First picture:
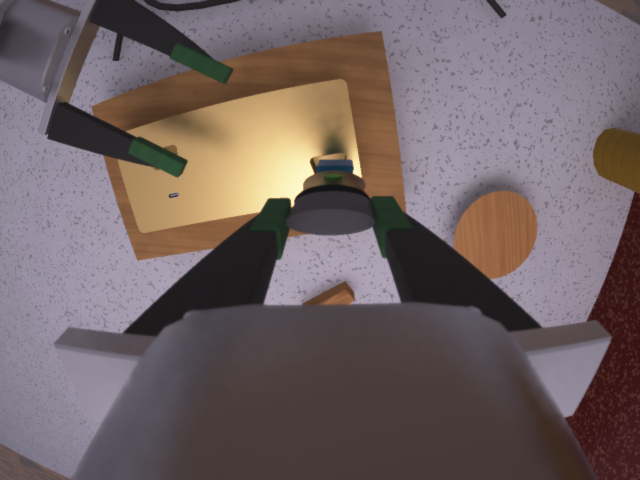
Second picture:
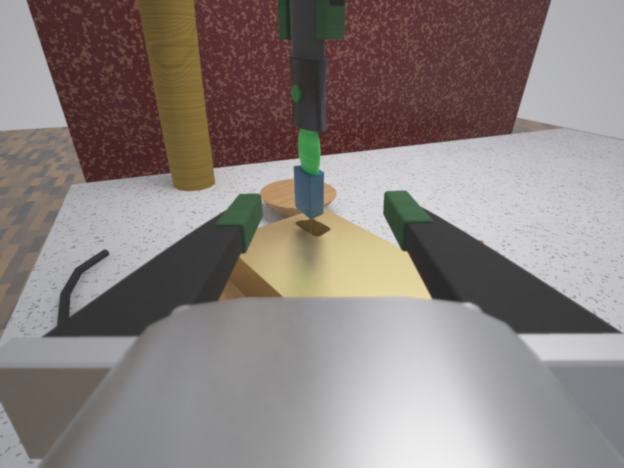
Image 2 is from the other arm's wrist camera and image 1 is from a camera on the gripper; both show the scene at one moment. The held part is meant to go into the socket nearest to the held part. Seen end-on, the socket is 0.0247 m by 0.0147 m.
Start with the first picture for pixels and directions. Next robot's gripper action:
Swing the held part's rear end 2.6 degrees down in the image, pivoting on its tip. Twist it 8.3 degrees counterclockwise, as seen from its rear end. Move the held part 4.4 mm left. Then push it straight in.
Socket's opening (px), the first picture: [329, 165]
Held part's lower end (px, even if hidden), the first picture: [335, 168]
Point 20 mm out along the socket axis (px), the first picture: [329, 171]
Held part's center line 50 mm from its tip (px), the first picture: [334, 183]
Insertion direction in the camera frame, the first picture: [0.03, -0.39, 0.92]
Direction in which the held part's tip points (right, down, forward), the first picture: [0.06, -0.35, 0.94]
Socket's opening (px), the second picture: [313, 226]
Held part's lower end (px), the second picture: [309, 210]
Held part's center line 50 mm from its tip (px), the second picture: [308, 135]
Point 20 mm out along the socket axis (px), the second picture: [313, 198]
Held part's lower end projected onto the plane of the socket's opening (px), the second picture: [309, 223]
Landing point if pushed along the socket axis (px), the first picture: [335, 165]
